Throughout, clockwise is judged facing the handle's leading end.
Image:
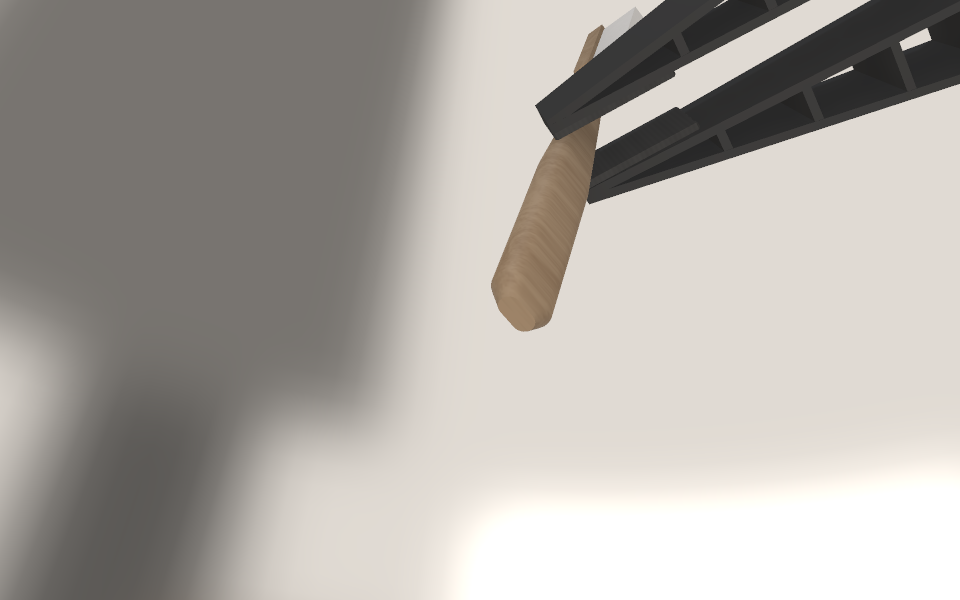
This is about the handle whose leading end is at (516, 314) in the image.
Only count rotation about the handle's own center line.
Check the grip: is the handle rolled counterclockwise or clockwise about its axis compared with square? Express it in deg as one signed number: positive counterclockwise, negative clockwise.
11
